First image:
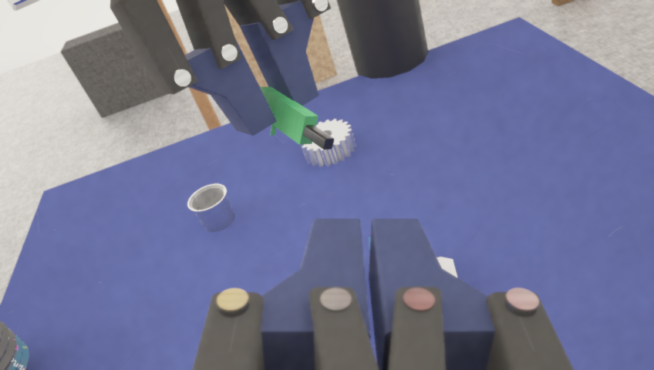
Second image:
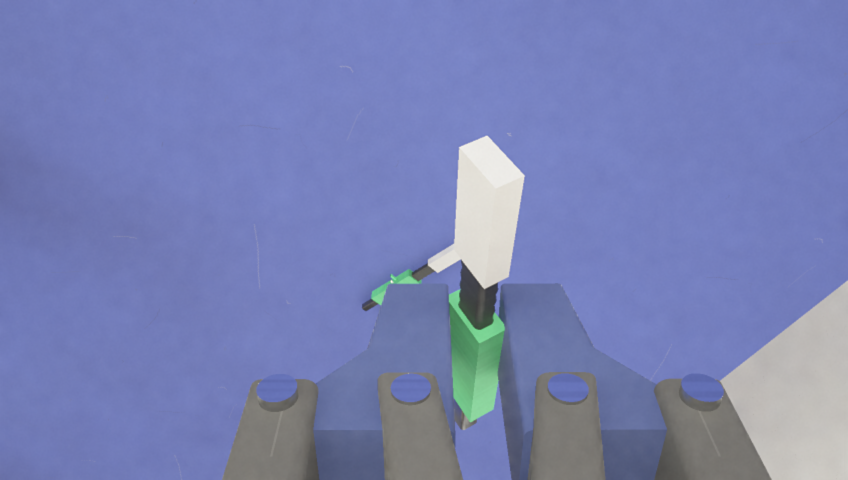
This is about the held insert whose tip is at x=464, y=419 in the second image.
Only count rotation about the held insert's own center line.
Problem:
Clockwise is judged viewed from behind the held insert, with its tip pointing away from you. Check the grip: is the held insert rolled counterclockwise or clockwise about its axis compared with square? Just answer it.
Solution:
Counterclockwise
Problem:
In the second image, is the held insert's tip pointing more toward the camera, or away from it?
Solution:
Away
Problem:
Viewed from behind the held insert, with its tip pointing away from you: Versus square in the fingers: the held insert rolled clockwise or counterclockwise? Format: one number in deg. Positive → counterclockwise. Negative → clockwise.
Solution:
30
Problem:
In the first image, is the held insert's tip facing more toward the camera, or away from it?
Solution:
Toward
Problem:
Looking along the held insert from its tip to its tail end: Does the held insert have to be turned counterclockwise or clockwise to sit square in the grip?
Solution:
Counterclockwise
